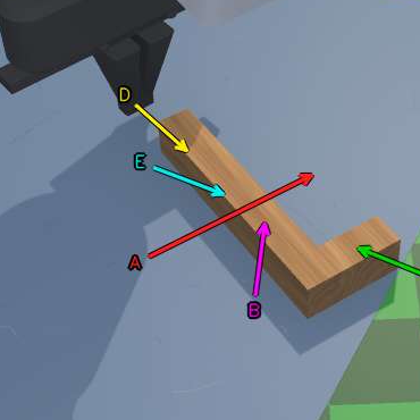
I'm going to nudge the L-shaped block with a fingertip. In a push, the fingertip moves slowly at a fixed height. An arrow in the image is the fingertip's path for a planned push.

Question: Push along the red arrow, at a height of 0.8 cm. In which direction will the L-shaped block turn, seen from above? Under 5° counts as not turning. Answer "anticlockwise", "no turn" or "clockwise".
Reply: clockwise
